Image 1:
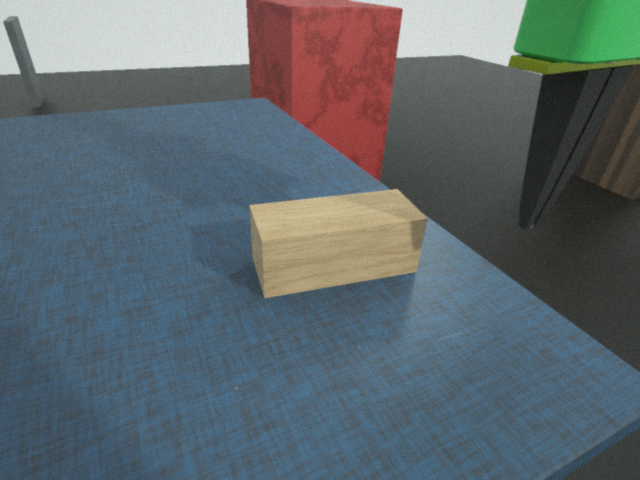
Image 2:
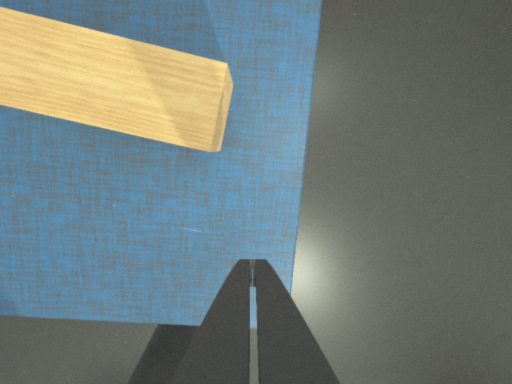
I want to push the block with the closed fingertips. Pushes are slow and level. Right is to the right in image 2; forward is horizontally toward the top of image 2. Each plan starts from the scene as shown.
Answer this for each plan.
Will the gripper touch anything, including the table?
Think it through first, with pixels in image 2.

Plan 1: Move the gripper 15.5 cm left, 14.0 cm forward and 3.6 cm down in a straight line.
Path of the gripper's tip: [252, 262] to [29, 54]
Height above the table: 8.4 cm to 4.8 cm
After 14.2 cm, a finger hits the block at [103, 118].
Answer: Yes.

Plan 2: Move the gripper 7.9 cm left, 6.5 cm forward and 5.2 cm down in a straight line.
Path of the gripper's tip: [252, 262] to [156, 160]
Height above the table: 8.4 cm to 3.2 cm
Nothing is in the way.
Answer: No.

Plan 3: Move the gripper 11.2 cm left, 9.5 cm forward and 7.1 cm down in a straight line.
Path of the gripper's tip: [252, 262] to [123, 125]
Height above the table: 8.4 cm to 1.3 cm
After 13.0 cm, a finger hits the block at [144, 137].
Answer: Yes.
